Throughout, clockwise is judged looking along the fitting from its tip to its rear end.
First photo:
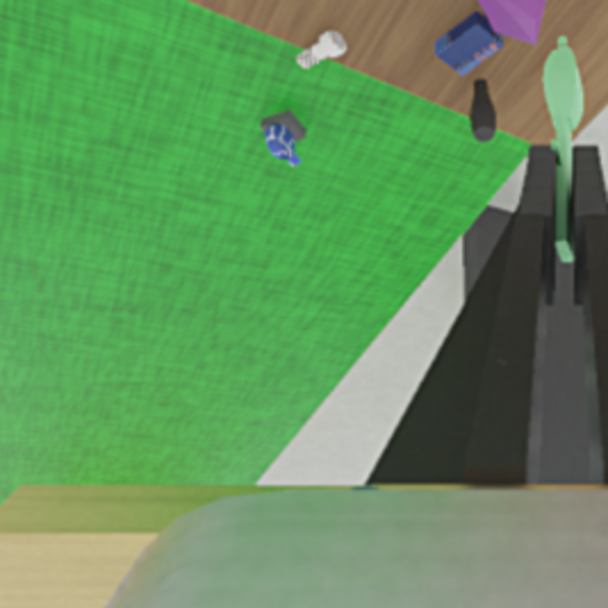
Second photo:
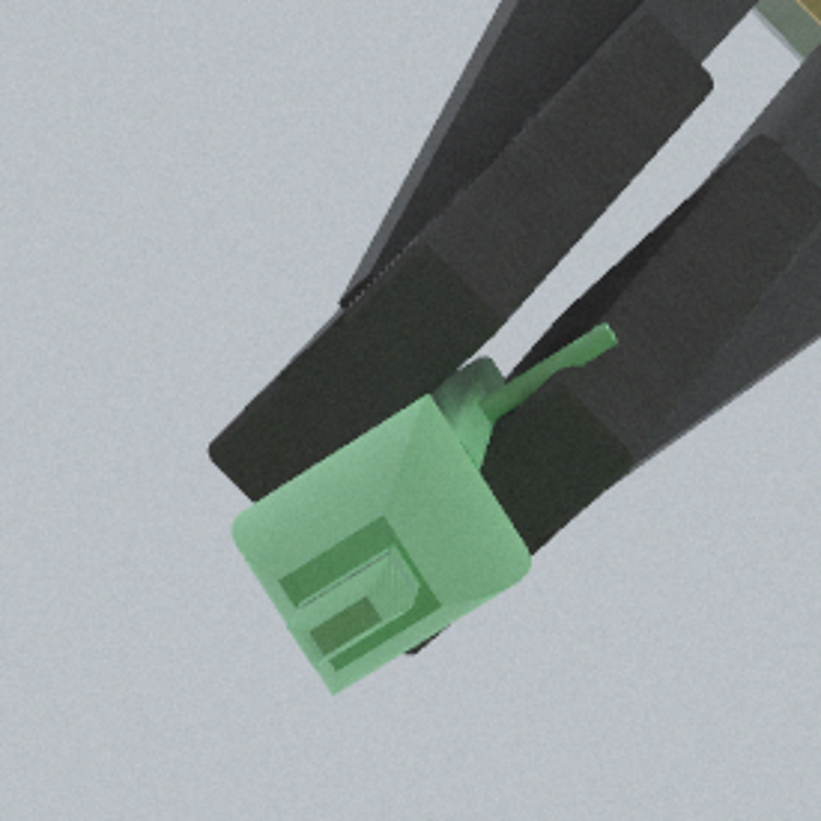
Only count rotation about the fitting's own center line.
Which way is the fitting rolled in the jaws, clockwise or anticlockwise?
clockwise
